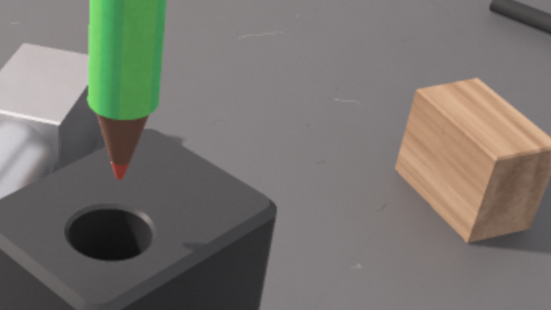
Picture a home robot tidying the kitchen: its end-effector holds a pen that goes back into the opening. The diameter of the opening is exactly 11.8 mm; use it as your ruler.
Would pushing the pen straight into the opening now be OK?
Yes. It's lined up and straight, so push it straight in.
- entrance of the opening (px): (110, 231)
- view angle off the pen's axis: 54°
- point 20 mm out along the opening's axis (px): (115, 108)
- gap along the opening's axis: 9 mm
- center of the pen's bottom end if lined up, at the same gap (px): (112, 179)
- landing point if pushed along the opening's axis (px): (117, 229)
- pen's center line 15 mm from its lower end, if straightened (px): (124, 79)
